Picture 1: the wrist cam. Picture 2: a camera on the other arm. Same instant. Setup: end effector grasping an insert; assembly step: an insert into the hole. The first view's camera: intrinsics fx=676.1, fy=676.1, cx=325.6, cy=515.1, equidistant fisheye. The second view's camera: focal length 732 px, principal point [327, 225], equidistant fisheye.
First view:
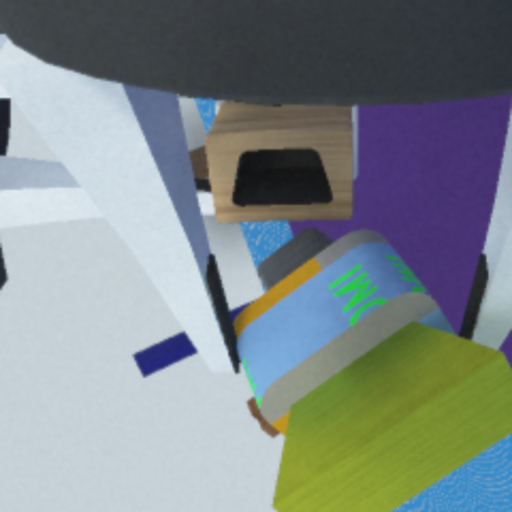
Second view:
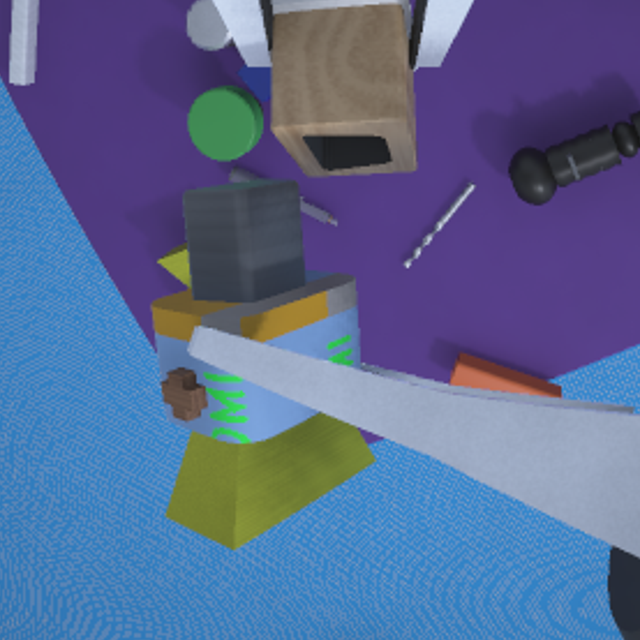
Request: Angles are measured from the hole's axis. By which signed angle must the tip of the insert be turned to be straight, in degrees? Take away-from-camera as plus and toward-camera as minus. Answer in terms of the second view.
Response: +19°

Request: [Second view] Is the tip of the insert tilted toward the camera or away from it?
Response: toward

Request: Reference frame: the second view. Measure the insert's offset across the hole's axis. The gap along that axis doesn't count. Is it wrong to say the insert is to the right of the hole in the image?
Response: Yes

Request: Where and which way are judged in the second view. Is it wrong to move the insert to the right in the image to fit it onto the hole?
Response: No

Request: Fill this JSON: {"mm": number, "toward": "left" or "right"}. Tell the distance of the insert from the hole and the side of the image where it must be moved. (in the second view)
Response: {"mm": 23, "toward": "right"}

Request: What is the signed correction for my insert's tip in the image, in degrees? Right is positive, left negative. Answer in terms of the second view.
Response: 4°

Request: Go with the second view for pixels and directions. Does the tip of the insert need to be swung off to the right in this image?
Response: Yes.

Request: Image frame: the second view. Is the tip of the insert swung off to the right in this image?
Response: No.

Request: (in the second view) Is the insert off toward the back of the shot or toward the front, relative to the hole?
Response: Toward the back
